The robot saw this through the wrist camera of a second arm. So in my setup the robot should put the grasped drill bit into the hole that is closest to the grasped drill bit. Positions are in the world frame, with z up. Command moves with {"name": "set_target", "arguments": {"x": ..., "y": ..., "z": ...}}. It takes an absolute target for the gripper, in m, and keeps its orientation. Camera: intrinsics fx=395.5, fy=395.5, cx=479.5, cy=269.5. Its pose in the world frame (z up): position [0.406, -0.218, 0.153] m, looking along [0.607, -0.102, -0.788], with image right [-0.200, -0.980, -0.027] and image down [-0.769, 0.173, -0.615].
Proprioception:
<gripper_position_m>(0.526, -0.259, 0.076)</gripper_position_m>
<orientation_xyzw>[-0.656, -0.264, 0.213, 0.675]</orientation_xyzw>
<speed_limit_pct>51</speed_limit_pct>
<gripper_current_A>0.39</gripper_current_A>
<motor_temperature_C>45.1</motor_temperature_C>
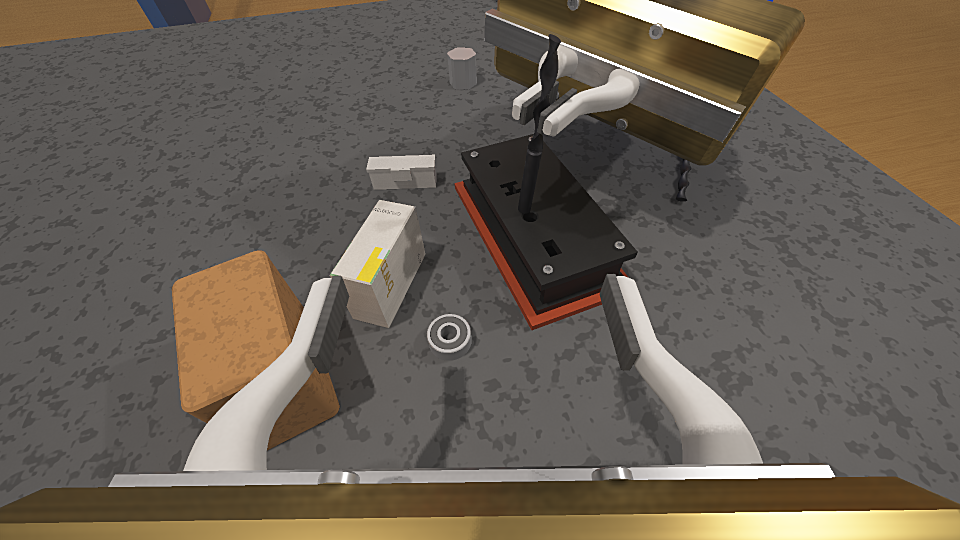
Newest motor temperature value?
45.1 C
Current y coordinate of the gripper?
-0.259 m
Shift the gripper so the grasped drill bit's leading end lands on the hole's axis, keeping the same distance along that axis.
{"name": "set_target", "arguments": {"x": 0.522, "y": -0.261, "z": 0.076}}
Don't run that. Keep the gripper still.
{"name": "set_target", "arguments": {"x": 0.526, "y": -0.259, "z": 0.076}}
